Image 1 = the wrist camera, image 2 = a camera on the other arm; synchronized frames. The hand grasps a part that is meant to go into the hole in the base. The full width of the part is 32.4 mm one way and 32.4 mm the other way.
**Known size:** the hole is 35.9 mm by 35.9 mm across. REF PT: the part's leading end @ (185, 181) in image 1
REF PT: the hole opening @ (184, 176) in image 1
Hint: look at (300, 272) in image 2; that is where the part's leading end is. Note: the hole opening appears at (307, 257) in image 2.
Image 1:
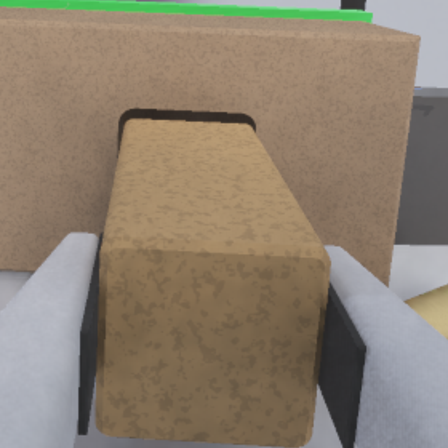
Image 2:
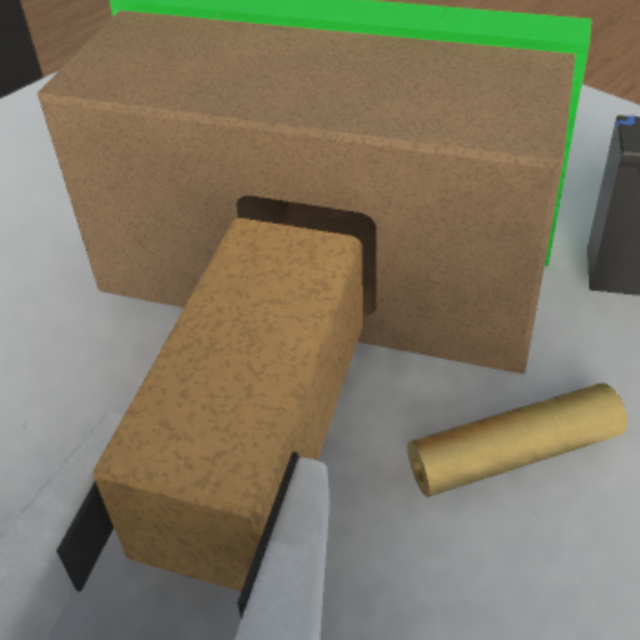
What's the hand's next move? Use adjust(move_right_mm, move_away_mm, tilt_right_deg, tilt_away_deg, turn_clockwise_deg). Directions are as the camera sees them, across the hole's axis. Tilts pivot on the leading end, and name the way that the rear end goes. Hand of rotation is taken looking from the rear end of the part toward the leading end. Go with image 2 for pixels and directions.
adjust(0.3, 0.7, 0, 0, 0)
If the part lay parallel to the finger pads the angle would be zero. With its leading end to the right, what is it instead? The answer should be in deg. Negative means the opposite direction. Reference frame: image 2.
0
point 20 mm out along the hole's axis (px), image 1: (188, 204)
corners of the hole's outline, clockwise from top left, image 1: (118, 107), (257, 113), (247, 243), (114, 236)
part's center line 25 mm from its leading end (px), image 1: (190, 220)
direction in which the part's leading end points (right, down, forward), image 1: [0.04, -0.20, 0.98]
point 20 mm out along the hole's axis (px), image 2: (283, 313)
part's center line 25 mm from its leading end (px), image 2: (267, 347)
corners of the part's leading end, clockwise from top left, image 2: (237, 217), (357, 237), (359, 323), (250, 302)
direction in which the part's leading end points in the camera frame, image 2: [0.29, -0.63, 0.72]
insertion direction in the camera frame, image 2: [0.29, -0.62, 0.72]
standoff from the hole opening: 6.2 mm
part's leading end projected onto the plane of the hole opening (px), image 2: (307, 255)
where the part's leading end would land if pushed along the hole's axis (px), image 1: (184, 174)
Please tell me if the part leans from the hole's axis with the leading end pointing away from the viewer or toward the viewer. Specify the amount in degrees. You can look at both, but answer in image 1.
0 degrees
